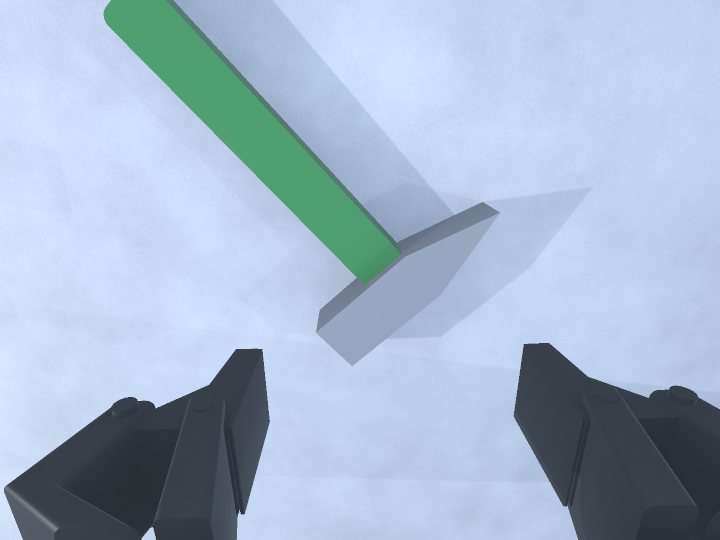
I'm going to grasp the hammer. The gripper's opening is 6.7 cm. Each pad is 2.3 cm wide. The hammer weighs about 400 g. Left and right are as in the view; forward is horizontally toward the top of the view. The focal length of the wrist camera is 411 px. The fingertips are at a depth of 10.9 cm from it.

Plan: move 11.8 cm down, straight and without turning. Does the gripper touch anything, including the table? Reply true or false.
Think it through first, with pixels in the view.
Path of the gripper's tip: (392, 383) to (371, 252)
Height above the table: 10.3 cm to -1.5 cm
After 7.9 cm, a finger hits the hammer at (452, 277).
Answer: true

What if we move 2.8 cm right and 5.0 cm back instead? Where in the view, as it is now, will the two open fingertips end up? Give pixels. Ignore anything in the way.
(371, 522) and (588, 516)

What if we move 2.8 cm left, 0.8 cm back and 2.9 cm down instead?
(201, 355) and (399, 351)

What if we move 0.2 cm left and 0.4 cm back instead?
(260, 399) and (509, 394)

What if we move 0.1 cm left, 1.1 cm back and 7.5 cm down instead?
(298, 304) and (448, 301)
